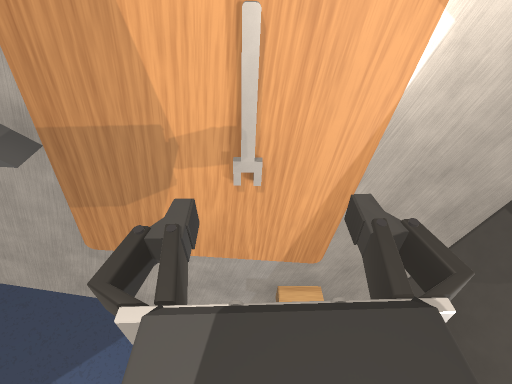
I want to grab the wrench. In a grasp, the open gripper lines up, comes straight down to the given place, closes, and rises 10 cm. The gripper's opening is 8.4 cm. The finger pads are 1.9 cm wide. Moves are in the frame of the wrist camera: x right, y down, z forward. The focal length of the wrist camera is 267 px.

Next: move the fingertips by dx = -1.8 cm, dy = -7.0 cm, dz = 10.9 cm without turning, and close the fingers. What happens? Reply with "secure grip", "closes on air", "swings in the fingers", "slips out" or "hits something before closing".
secure grip

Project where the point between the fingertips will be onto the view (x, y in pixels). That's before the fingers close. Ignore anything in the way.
(246, 129)

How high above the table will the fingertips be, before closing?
0.5 cm

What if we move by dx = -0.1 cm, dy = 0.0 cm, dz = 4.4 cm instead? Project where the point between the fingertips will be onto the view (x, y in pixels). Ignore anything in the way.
(266, 205)

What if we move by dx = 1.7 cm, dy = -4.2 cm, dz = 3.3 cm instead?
(293, 144)

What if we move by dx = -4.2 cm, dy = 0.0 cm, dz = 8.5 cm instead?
(219, 202)

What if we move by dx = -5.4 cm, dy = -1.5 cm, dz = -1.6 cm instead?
(166, 180)
